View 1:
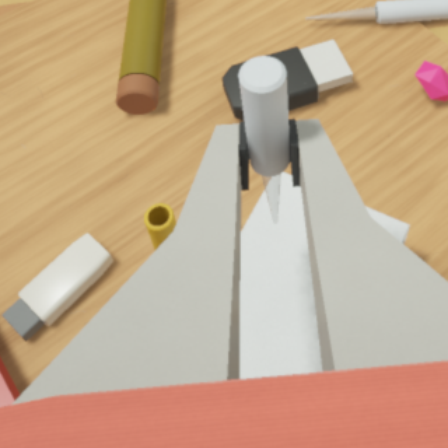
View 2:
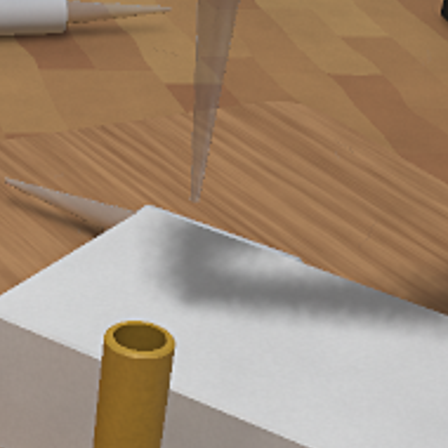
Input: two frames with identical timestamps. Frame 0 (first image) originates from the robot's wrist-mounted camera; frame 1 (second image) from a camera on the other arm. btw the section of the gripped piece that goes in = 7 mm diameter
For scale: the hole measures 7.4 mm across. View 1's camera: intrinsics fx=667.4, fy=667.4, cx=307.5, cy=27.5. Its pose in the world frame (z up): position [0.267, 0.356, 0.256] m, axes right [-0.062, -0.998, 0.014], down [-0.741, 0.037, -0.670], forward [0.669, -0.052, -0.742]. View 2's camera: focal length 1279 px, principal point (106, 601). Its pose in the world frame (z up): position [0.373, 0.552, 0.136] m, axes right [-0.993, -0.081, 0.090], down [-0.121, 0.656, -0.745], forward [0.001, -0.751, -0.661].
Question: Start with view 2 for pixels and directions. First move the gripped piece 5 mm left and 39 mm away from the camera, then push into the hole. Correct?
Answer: No. That move goes the wrong way. Move the gripped piece 5 mm left and 39 mm towards the camera. Then slide it straight in.
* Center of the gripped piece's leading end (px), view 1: (275, 222)
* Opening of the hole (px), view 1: (158, 216)
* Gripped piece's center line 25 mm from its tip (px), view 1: (272, 182)
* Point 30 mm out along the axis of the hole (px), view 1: (143, 170)
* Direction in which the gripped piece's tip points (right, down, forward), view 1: [0.01, 0.69, 0.73]
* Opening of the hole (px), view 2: (140, 337)
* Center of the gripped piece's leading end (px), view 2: (194, 200)
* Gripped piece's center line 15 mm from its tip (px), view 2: (205, 105)
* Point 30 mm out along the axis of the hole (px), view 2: (166, 118)
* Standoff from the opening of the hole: 3 mm
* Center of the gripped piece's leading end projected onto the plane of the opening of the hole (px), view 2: (191, 219)
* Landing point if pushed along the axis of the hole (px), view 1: (275, 226)
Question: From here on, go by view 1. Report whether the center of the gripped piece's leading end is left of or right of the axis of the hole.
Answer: Right
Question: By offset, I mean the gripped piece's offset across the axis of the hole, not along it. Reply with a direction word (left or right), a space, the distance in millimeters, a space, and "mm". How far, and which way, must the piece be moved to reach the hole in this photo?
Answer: left 37 mm
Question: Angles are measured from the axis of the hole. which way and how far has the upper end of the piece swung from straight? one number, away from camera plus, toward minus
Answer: +2°
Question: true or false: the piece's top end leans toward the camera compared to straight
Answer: false
